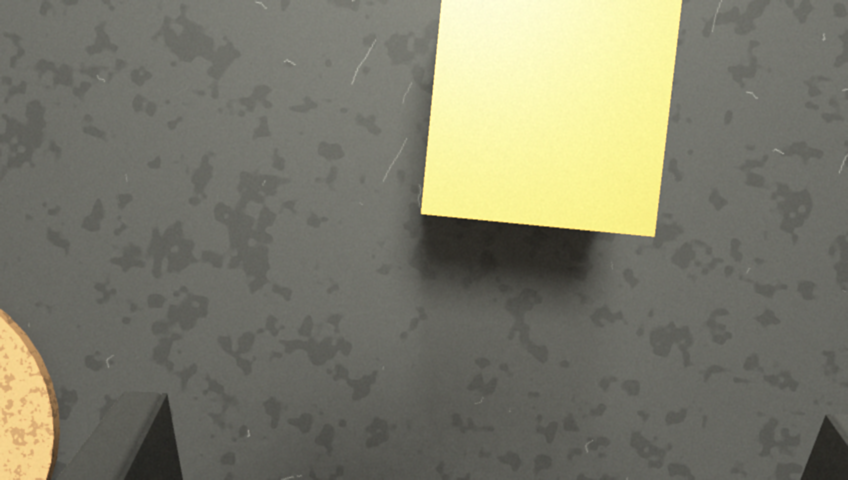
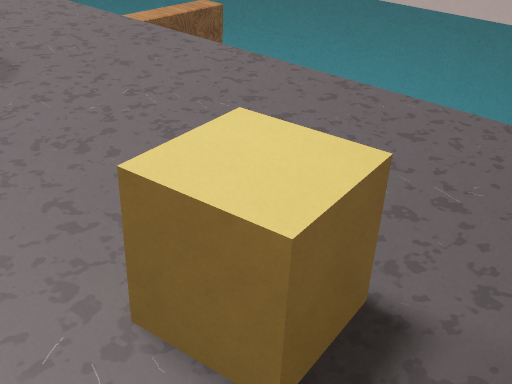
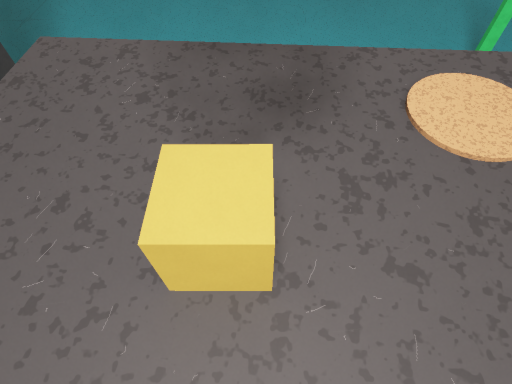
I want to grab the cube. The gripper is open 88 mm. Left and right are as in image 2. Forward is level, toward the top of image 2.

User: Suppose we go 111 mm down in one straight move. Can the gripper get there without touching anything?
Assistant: Yes.
